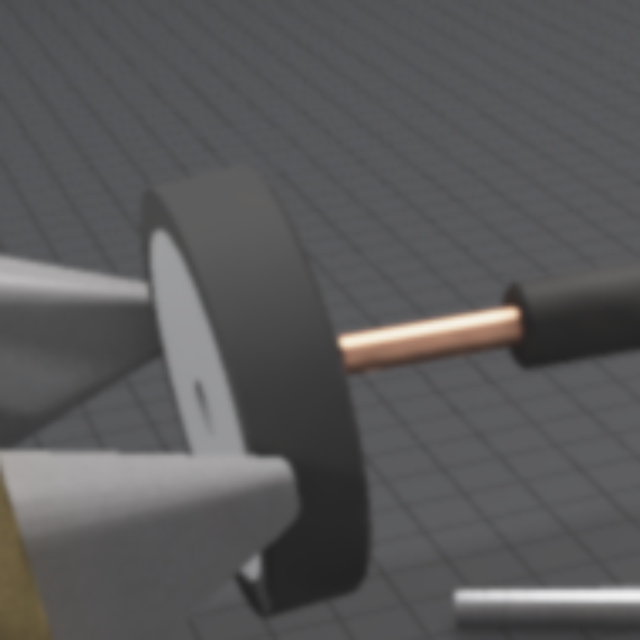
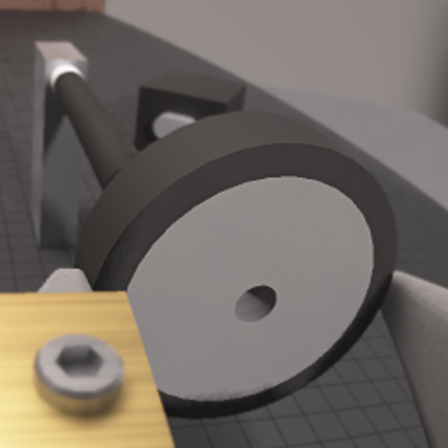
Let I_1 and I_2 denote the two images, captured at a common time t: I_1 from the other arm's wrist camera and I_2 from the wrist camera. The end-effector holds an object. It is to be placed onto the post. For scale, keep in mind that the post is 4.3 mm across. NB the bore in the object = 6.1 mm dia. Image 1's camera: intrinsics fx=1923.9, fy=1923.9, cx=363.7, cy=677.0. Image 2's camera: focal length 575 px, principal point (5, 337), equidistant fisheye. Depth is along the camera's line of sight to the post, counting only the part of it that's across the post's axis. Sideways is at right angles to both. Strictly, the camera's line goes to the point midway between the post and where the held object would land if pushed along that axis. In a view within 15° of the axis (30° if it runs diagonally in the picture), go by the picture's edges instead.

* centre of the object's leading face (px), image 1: (300, 382)
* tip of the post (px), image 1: (341, 356)
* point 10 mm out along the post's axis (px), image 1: (251, 372)
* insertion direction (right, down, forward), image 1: [0.96, -0.20, 0.19]
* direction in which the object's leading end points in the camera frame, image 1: [0.94, -0.28, 0.19]
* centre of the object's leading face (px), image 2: (227, 258)
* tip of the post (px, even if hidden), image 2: (161, 243)
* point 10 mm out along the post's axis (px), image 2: (180, 279)
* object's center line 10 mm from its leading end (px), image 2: (254, 301)
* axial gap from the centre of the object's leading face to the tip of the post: 6.4 mm
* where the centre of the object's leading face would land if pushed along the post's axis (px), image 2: (212, 237)
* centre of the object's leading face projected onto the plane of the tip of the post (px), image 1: (359, 372)
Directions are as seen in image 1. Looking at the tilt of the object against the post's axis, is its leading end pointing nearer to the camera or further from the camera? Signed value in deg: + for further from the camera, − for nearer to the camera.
+1
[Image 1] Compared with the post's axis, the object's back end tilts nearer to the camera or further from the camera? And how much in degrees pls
1° nearer
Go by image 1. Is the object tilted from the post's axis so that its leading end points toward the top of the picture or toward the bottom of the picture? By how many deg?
5° up
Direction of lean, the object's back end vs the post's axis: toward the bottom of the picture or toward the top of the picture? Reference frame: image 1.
down
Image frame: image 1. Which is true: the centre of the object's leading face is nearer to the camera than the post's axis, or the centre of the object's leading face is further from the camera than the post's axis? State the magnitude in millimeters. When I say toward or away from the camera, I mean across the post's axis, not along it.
8.0 mm nearer
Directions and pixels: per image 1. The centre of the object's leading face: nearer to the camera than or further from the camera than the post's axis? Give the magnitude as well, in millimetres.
8.0 mm nearer
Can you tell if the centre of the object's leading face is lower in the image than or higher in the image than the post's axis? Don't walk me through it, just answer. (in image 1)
lower
